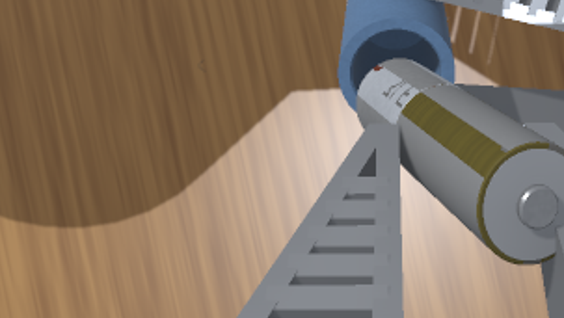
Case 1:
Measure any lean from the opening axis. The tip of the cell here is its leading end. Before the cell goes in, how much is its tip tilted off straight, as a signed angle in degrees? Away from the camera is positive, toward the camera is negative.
+10°
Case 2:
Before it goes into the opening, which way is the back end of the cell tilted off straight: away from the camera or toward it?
The back end is tilted 10° toward the camera.
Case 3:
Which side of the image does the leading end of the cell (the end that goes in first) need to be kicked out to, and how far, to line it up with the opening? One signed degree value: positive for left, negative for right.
-18°
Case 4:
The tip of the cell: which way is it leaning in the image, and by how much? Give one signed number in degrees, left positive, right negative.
18°
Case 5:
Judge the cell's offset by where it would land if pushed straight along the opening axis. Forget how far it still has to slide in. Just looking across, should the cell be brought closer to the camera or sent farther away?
closer
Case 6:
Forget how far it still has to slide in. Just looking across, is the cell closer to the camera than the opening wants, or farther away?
farther away
